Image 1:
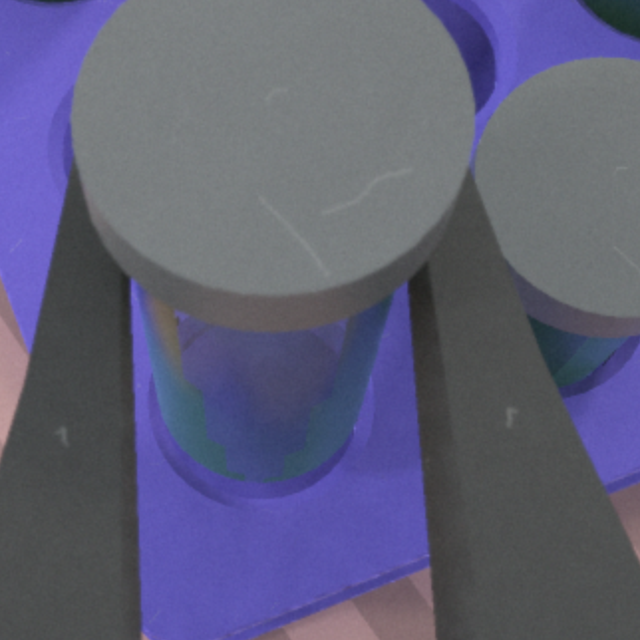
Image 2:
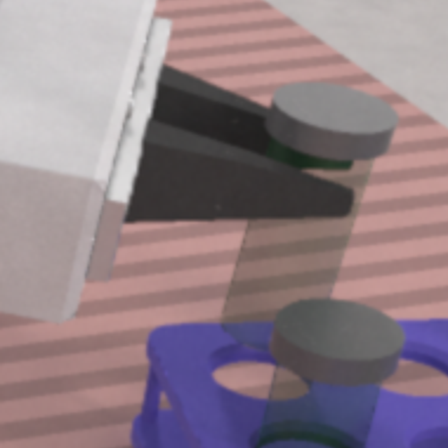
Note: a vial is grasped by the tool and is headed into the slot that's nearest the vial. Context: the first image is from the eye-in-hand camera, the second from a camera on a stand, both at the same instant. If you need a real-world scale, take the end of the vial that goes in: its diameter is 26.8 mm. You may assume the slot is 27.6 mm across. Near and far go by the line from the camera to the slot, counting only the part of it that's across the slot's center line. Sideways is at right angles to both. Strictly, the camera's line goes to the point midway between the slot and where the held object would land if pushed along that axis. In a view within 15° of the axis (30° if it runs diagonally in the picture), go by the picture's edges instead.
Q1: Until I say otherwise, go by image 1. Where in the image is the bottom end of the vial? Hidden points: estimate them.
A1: (259, 384)
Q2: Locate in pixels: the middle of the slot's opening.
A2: (260, 398)
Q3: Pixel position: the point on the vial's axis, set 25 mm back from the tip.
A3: (262, 311)
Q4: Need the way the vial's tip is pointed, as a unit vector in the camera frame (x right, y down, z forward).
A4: [0.05, 0.35, 0.93]
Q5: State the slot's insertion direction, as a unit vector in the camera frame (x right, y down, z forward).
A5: [0.03, 0.29, 0.96]
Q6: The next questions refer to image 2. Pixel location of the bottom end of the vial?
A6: (267, 331)
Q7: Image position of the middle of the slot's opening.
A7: (263, 370)
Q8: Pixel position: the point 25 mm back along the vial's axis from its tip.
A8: (291, 252)
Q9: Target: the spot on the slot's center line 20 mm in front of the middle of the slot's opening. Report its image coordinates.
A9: (277, 308)
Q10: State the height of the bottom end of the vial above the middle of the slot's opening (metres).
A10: 0.0120
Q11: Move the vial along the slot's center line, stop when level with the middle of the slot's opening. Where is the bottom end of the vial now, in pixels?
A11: (259, 368)
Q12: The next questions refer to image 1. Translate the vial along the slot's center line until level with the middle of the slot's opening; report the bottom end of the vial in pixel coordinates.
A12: (256, 407)
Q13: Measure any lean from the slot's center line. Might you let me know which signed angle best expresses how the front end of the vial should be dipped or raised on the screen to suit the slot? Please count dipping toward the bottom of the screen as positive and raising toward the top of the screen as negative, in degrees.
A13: -4°
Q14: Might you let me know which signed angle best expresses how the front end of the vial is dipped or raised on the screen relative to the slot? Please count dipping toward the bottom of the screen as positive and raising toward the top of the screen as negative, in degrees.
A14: +4°
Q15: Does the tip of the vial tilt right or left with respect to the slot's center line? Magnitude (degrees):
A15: 1° right
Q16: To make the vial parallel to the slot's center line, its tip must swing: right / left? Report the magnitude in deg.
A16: 1° left
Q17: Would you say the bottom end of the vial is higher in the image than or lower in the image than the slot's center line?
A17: lower
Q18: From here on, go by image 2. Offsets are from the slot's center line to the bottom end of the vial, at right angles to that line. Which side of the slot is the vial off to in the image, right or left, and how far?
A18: Left, 1.2 mm
